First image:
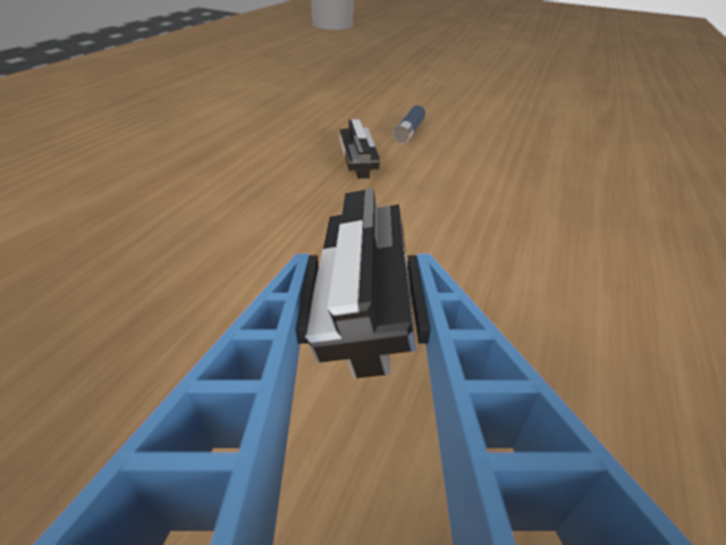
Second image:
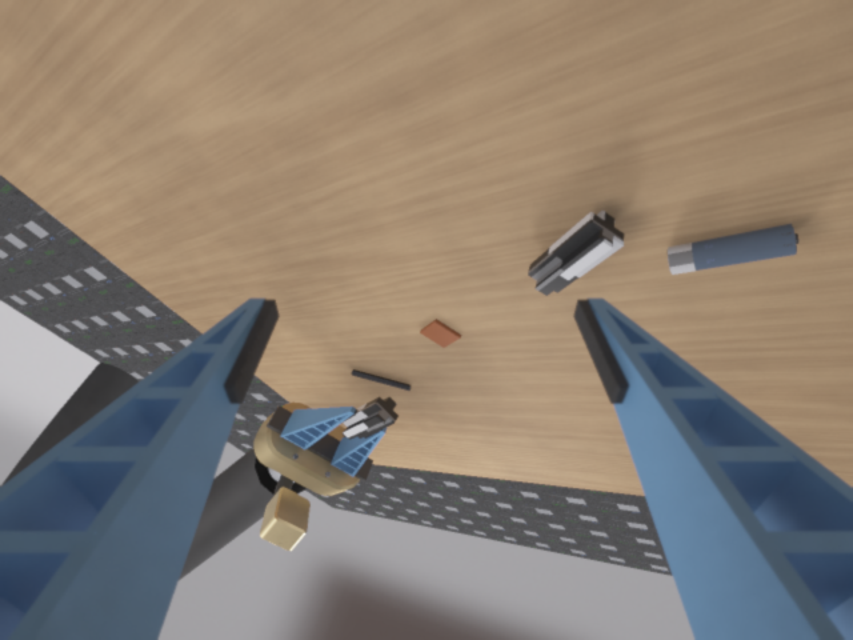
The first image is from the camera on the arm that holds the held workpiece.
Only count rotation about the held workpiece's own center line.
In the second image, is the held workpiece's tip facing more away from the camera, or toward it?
Toward
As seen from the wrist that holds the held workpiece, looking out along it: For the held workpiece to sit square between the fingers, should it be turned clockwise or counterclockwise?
Clockwise
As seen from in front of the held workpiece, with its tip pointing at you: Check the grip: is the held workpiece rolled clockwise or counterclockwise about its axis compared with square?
Clockwise
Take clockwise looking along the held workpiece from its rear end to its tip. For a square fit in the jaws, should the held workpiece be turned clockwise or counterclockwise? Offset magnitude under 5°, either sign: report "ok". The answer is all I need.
Clockwise
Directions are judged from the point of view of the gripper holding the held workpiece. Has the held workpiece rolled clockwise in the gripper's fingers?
No
